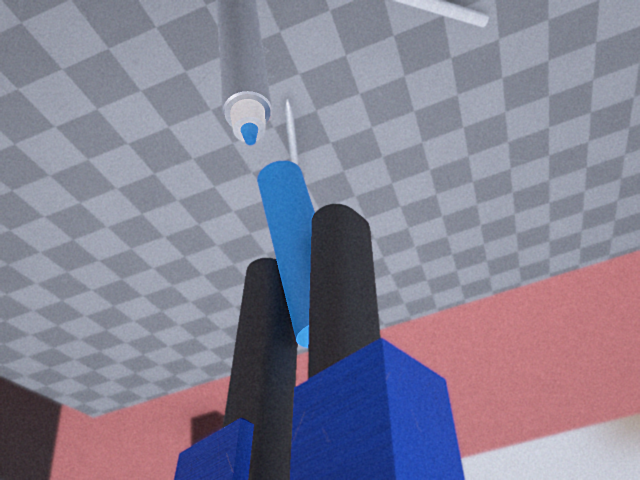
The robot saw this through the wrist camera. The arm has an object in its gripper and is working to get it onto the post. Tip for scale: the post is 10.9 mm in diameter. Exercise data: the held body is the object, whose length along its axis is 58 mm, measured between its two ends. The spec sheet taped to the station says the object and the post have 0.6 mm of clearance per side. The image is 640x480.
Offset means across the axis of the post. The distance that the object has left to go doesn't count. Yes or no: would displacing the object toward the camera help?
Yes
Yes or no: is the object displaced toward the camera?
No
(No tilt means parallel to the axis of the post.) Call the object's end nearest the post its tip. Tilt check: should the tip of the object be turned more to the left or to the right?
right
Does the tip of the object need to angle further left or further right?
Further right
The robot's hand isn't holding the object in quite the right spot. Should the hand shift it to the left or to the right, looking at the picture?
It should shift it to the left.
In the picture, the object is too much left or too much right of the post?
Too much right
